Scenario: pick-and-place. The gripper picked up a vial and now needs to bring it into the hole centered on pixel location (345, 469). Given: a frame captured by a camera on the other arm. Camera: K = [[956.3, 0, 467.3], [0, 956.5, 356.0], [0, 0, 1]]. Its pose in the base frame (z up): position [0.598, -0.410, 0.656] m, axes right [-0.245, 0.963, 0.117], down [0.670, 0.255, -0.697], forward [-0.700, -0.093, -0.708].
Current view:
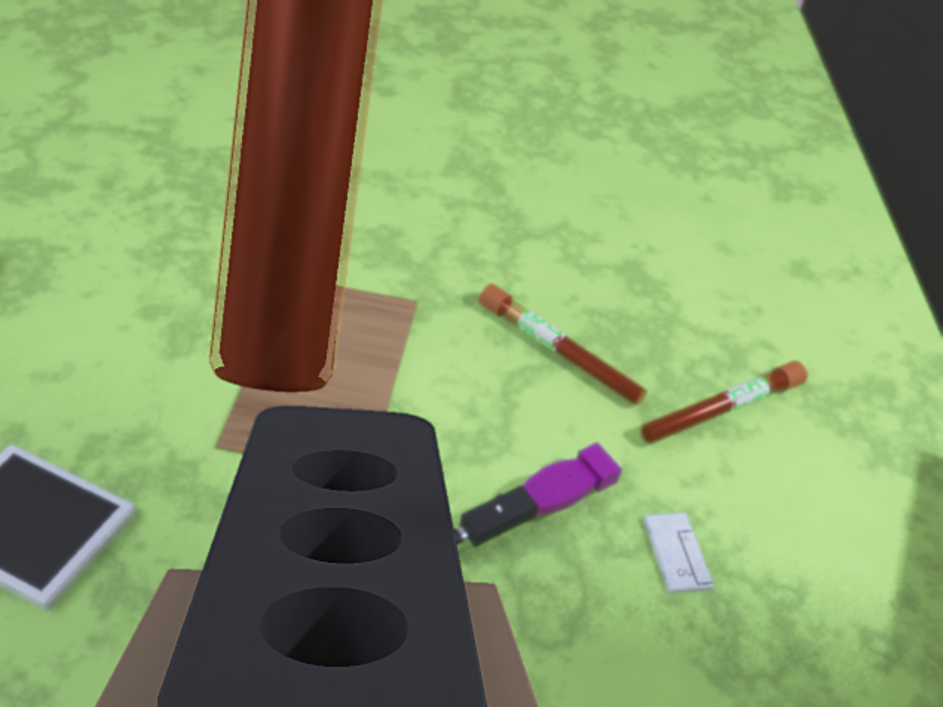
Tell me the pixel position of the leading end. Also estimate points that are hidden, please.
(270, 377)

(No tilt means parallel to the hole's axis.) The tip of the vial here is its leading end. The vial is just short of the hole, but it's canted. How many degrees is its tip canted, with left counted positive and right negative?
+4°

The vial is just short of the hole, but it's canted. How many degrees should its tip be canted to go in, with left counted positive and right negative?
-4°

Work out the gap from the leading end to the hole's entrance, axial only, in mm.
15 mm

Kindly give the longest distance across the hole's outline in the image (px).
106 px

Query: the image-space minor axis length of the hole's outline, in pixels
40 px

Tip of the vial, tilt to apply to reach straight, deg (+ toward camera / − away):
-4°

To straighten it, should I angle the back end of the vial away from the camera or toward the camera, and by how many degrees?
Toward the camera, 4 degrees

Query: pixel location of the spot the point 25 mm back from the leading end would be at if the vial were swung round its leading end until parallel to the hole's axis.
(285, 76)

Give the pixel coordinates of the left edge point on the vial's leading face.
(214, 370)

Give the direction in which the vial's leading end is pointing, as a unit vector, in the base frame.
[0.56, 0.08, -0.83]

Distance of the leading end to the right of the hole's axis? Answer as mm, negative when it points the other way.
-8

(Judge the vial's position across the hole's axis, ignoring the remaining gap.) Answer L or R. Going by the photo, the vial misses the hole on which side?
L

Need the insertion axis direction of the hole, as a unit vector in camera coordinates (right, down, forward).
[-0.10, 0.96, 0.26]

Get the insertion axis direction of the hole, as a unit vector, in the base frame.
[0.48, 0.12, -0.87]

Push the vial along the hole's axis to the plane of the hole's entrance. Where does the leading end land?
(262, 535)

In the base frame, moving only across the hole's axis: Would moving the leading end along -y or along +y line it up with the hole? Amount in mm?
+y, 3 mm

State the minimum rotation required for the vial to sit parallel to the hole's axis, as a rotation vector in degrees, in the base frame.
[2, 5, 2]

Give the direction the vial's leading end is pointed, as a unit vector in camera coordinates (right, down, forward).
[-0.15, 0.97, 0.19]

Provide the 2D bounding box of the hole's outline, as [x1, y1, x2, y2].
[292, 450, 397, 491]

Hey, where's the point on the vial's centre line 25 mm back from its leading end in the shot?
(306, 80)

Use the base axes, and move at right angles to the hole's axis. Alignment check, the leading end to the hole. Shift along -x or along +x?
-x

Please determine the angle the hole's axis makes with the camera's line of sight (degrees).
67°

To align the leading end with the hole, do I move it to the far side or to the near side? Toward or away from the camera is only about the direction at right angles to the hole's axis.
far side
